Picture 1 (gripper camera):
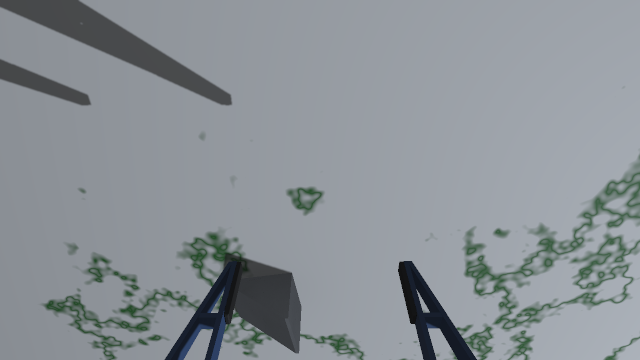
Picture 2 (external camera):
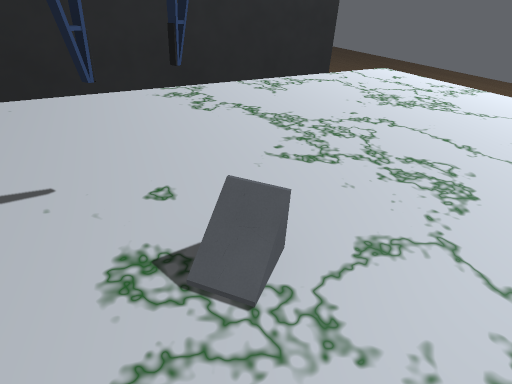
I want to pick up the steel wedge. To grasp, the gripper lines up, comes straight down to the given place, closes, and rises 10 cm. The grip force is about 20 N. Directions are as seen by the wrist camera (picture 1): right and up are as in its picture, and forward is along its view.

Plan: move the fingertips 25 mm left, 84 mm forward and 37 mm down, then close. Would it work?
No

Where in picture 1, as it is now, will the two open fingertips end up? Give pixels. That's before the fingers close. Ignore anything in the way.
(229, 295) and (329, 295)

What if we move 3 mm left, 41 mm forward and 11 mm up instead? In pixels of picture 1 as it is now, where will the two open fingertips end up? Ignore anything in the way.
(252, 225) and (374, 225)
